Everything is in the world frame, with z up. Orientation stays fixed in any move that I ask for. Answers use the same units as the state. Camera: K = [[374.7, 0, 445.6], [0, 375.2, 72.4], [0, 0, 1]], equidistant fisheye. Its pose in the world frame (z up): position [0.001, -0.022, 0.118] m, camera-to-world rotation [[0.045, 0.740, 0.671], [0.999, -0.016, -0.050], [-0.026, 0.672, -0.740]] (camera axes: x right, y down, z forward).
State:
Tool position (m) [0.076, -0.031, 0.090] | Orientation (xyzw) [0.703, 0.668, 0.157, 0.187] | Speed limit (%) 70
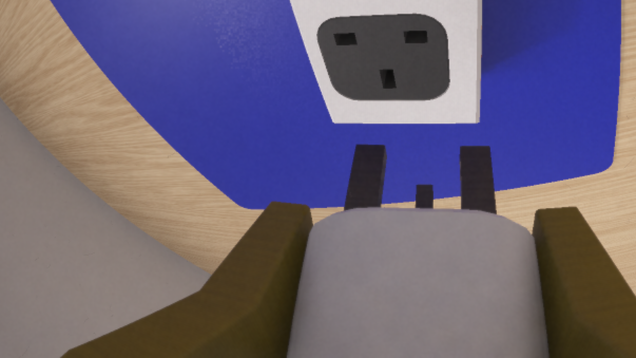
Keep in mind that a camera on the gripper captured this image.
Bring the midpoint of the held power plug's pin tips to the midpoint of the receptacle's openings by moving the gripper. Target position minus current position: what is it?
[0.002, -0.016, -0.043]

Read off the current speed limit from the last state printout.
70%
